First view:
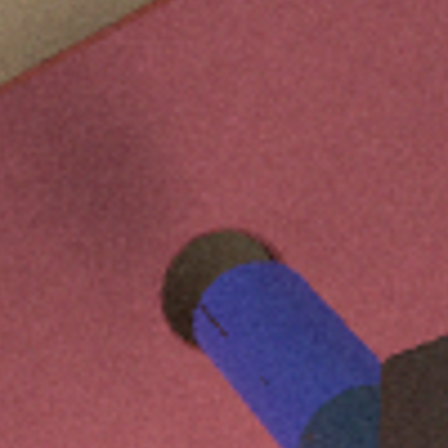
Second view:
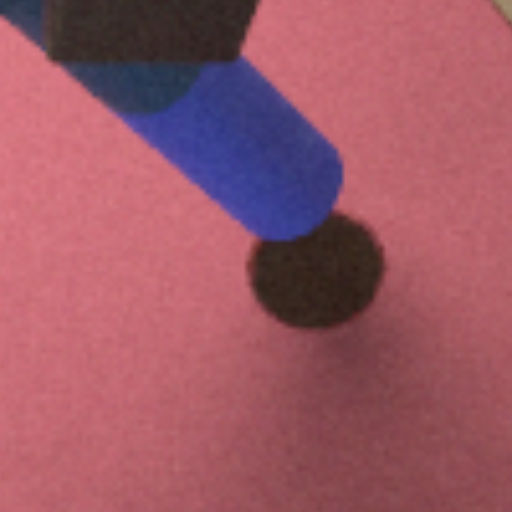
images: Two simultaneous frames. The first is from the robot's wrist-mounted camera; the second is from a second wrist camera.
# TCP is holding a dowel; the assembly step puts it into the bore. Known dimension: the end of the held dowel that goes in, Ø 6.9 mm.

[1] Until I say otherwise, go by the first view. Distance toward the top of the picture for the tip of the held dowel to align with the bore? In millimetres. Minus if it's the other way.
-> 0.9

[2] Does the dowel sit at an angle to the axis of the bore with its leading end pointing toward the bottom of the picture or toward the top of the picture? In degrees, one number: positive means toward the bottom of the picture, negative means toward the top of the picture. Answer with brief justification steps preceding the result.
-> Leading end at (250, 312)
10 mm back along its center line: (308, 379)
If it were straight, that would be at (320, 329)
The difference has a component of 51.7 px toward the bottom of the picture
At about 17.98 px/mm, that's 51.7 / 17.98 = 2.9 mm
Its back end leans asin(2.9 / 10) = 17° that way, so its leading end points toward the top of the picture
So: -17

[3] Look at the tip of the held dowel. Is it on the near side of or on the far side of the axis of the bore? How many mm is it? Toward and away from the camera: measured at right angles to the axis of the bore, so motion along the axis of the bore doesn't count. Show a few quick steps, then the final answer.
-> The first view: leading end at (250, 312), bore at (224, 291)
The second view: leading end at (288, 185), bore at (315, 266)
Let g be the gap along the axis, d the offset away from the first view's camera, and s the offset downward in the first view
s ≈ 0.9 mm
In the first view it looks 1.8 mm out along the axis: 0.37 g + 0.93 d - 0.01 s = 1.8
In the second view it looks 4.8 mm out along the axis: 0.39 g - 0.85 d + 0.36 s = 4.8
Solving: g = 8.4 mm, d = -1.4 mm
So: Near side, 1.4 mm
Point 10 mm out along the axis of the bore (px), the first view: (289, 306)
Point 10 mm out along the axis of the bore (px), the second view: (297, 199)
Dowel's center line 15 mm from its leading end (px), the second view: (176, 81)
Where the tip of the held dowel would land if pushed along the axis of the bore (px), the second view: (304, 241)
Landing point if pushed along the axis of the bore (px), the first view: (198, 300)

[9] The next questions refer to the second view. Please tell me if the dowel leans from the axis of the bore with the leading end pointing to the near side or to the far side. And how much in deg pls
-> Near side, 4 degrees

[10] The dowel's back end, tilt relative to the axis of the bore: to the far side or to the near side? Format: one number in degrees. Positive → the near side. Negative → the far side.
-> -4
